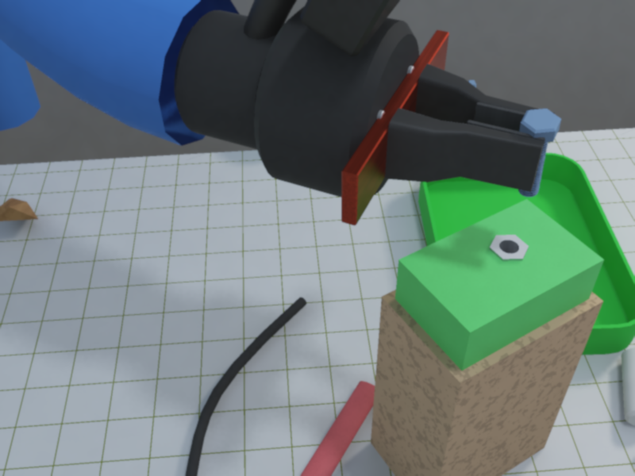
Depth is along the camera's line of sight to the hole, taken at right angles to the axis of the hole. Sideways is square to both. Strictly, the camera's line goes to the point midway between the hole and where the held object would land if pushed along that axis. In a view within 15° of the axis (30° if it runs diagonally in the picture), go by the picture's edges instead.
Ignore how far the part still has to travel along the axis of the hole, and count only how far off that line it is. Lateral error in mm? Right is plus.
2 mm

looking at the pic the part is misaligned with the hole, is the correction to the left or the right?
to the left

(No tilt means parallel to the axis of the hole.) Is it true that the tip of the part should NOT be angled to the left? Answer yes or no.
no

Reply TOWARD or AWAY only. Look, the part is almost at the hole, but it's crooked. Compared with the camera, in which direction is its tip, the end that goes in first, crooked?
AWAY

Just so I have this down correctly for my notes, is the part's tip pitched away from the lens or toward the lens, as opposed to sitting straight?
Away

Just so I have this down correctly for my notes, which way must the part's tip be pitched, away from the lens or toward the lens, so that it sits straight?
Toward
